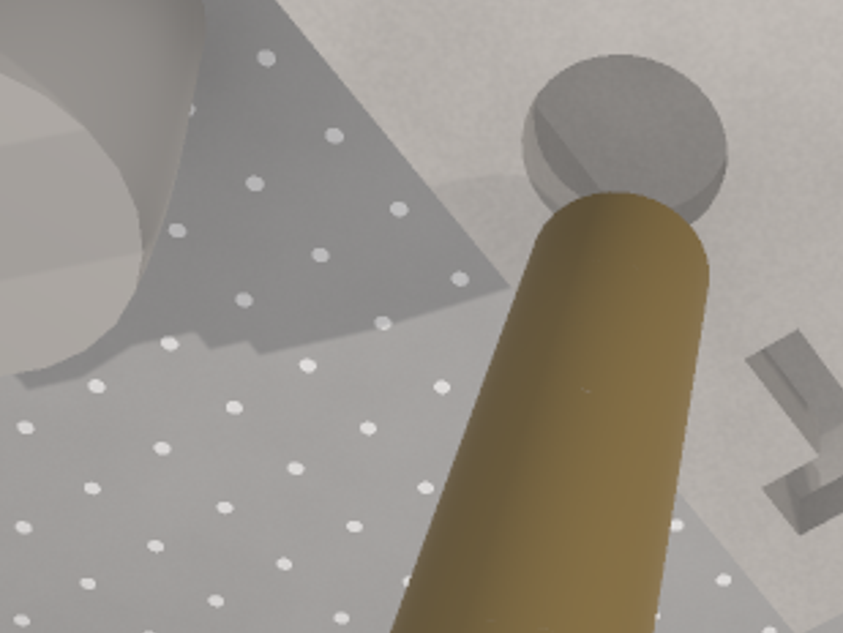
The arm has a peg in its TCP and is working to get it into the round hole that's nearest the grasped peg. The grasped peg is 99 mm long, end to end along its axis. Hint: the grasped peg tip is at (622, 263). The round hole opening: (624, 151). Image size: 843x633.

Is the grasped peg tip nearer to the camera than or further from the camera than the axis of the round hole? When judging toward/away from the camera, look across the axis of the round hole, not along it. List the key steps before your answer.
Leading end at (622, 263), round hole at (624, 151)
Gap along the axis ≈ 7.7 mm
Pushed straight in, it lands at (631, 230)
Its miss has a component of 74.7 px further from the camera
Scale that way ≈ 8.74 px/mm
Offset = 74.7 / 8.74 = 8.5 mm
=> further
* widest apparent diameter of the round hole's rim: 207 px
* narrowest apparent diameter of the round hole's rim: 186 px
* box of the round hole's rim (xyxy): [521, 54, 727, 243]
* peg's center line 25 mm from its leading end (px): (588, 393)
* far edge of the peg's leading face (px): (606, 321)
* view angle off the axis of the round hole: 24 degrees
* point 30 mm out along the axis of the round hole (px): (583, 288)
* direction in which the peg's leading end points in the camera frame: [0.00, -0.42, 0.91]
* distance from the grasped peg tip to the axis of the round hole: 9.0 mm
